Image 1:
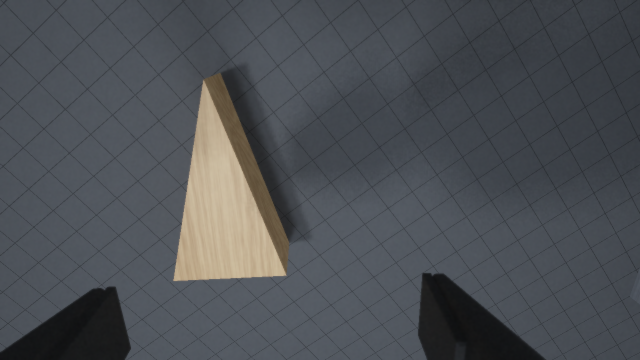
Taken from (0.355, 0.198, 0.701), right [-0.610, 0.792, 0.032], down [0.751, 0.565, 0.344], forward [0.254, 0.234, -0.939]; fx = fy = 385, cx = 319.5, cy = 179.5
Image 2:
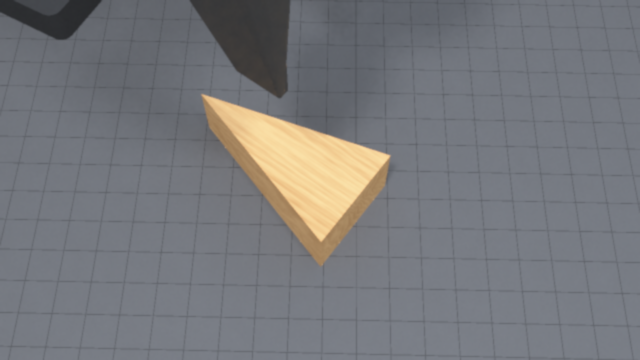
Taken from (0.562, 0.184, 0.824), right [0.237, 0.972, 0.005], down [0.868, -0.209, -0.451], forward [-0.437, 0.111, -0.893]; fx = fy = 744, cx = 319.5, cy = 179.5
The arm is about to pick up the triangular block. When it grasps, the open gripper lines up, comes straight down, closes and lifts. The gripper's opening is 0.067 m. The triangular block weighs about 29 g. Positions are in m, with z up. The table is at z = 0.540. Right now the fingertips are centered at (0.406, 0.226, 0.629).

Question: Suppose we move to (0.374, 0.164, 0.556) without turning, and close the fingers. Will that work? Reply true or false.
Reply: false
